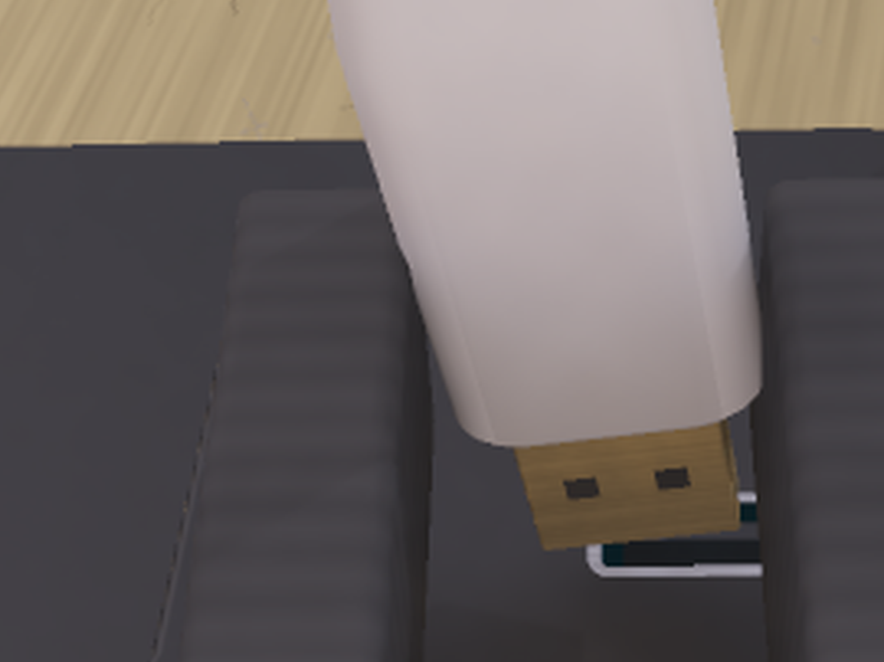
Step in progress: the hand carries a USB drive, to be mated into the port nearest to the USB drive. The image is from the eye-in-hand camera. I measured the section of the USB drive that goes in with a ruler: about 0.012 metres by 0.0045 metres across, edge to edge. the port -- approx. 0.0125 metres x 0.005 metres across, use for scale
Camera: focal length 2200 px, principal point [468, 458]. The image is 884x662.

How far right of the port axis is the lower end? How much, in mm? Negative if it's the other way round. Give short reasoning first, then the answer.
Lower end at [640, 513], port at [700, 534]
Gap along the axis ≈ 4.4 mm
Pushed straight in, it lands at [639, 558]
Its miss has a component of 60.2 px left
Scale that way ≈ 16.14 px/mm
Offset = 60.2 / 16.14 = 3.7 mm
Answer: -3.7
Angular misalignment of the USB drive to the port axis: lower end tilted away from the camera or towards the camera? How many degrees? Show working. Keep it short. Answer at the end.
If it were straight, the USB drive would be seen about 39° from end-on
It's seen about 39° from end-on
Its back end leans 39 - 39 = 0°
Answer: 0 deg
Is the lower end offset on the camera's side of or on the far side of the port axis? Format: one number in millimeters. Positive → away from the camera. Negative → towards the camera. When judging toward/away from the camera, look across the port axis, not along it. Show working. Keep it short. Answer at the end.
Lower end at [640, 513], port at [700, 534]
Gap along the axis ≈ 4.4 mm
Pushed straight in, it lands at [639, 558]
Its miss has a component of 25.8 px towards the camera
Scale that way ≈ 12.69 px/mm
Offset = 25.8 / 12.69 = 2.0 mm
Answer: -2.0
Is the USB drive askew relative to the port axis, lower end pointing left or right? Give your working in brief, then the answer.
Lower end at [640, 513]
30 mm back along its center line: [553, 148]
If it were straight, that would be at [645, 137]
The difference has a component of 90.7 px left
At about 19.96 px/mm, that's 90.7 / 19.96 = 4.5 mm
Its back end leans asin(4.5 / 30) = 9° that way, so its lower end points right
Answer: right
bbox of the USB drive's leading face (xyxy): [542, 473, 741, 553]
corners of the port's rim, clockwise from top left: [599, 504], [798, 501], [804, 565], [600, 567]
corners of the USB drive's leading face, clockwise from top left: [542, 494], [737, 473], [741, 532], [542, 553]
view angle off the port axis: 38 deg
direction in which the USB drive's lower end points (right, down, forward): [0.20, 0.63, 0.75]
